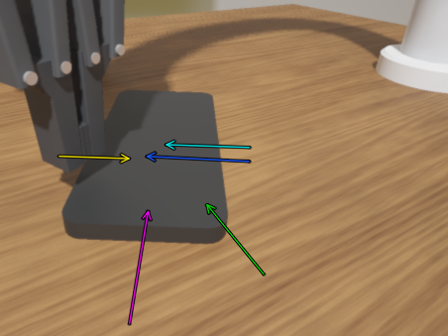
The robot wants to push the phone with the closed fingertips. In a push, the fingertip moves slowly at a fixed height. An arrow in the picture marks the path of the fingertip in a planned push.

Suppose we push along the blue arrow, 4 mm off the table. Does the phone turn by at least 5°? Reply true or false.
true
